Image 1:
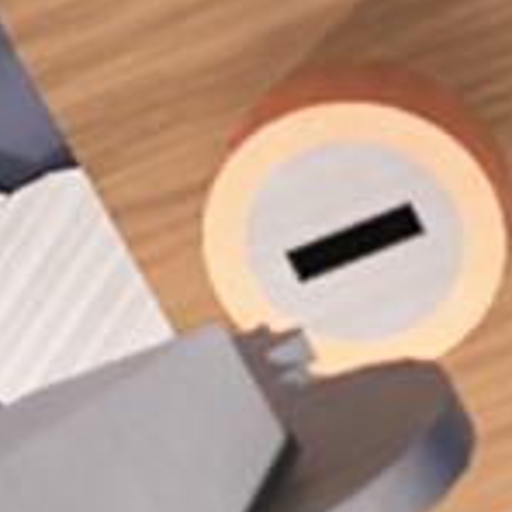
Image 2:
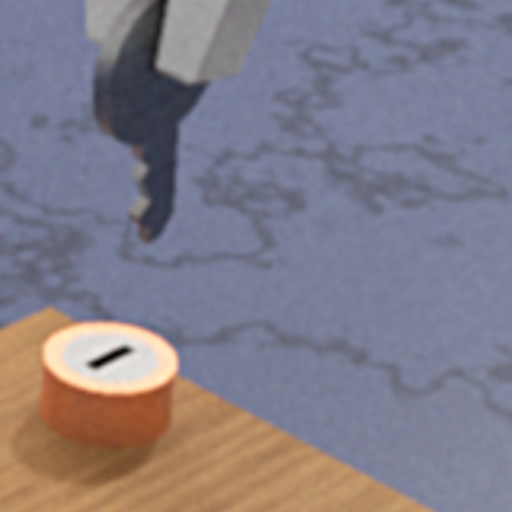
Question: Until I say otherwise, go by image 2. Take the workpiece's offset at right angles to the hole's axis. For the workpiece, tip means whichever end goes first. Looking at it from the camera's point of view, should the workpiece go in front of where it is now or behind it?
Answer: front
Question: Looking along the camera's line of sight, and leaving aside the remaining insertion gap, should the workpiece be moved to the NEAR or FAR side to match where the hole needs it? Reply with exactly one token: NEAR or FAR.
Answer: NEAR
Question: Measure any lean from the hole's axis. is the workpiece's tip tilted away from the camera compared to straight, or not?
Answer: yes
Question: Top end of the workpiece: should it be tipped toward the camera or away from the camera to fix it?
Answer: away
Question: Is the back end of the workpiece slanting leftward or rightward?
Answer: It slants leftward.
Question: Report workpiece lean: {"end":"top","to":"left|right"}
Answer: {"end":"top","to":"left"}
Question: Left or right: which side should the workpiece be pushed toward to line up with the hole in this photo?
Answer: left
